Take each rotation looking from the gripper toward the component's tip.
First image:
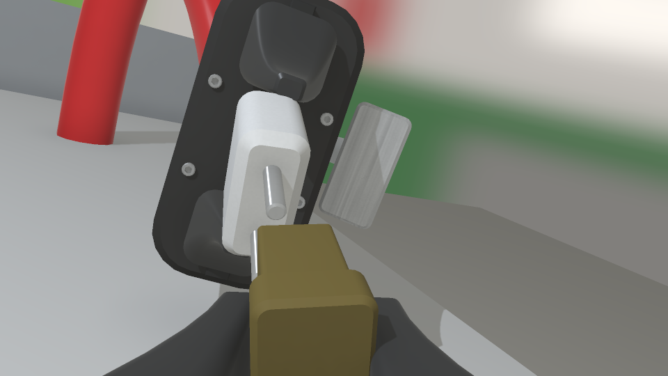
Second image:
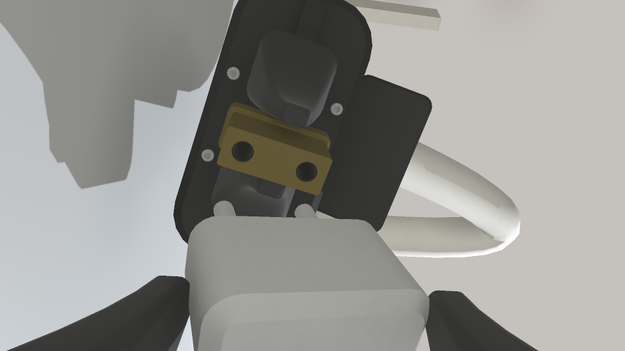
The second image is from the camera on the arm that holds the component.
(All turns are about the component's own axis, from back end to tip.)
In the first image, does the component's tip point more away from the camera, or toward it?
toward
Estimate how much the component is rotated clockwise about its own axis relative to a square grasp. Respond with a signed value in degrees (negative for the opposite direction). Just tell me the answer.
10.1
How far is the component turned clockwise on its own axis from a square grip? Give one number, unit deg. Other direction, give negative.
10.1
